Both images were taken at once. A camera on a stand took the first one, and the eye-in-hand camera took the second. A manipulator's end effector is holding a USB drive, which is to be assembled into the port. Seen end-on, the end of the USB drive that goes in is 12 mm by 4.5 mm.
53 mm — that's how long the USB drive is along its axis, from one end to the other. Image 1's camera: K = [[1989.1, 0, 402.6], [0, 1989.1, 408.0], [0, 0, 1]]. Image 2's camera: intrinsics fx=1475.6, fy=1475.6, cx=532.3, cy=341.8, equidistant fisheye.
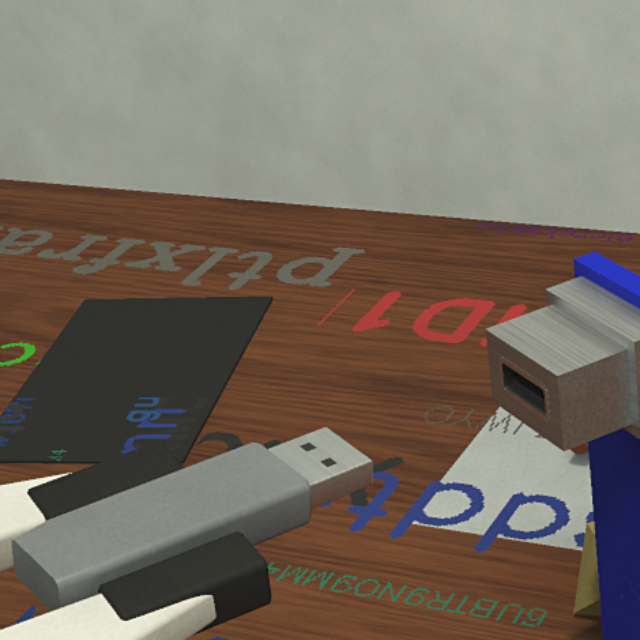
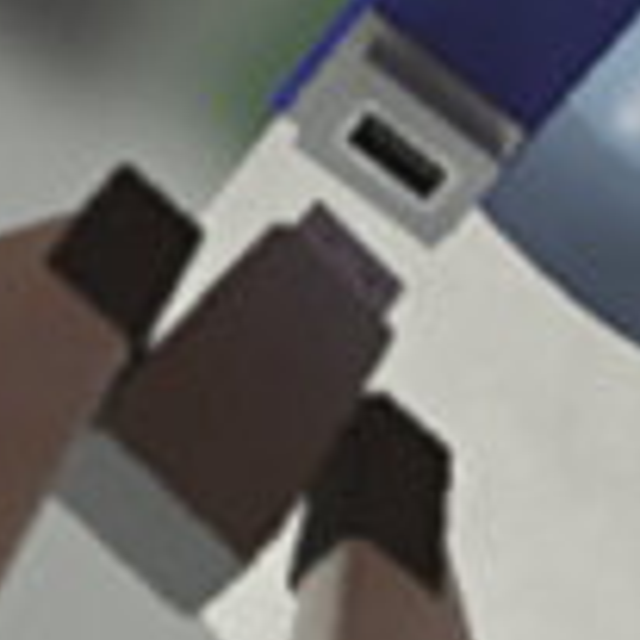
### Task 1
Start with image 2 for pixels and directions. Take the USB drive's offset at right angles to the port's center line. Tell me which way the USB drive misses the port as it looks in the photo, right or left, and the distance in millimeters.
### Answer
Left, 2.1 millimeters

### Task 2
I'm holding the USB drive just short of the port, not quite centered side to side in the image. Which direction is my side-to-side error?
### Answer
Leftward.

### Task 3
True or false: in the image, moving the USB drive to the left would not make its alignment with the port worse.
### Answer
False

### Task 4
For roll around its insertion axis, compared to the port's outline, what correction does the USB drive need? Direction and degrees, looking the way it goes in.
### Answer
Counterclockwise 5°

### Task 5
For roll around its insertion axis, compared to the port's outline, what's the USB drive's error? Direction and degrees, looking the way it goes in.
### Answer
Clockwise 5°

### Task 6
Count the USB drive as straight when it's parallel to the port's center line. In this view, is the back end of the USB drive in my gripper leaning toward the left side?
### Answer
Yes
